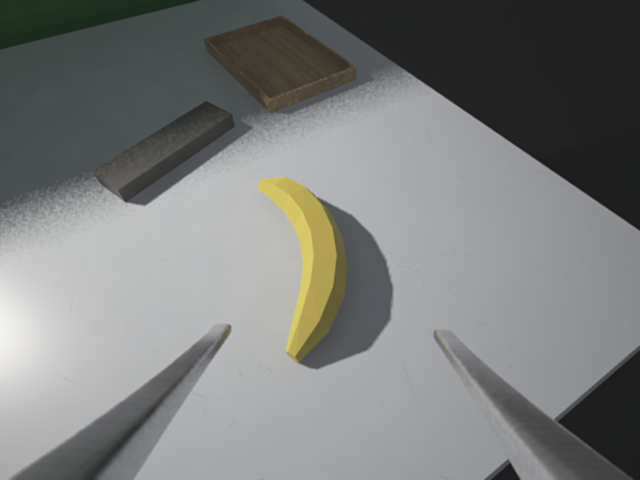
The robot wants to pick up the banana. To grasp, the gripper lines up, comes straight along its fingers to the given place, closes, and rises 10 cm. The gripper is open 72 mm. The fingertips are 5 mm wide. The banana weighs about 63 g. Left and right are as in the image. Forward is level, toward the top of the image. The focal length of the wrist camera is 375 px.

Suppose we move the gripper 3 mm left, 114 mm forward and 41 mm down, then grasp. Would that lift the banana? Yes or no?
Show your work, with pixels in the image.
Open fingertips: [265, 186] and [380, 187]
Their height above the table: 53 mm
Way in: clear.
Between the pads: nothing. They close 37 mm to the side of it.
Answer: No
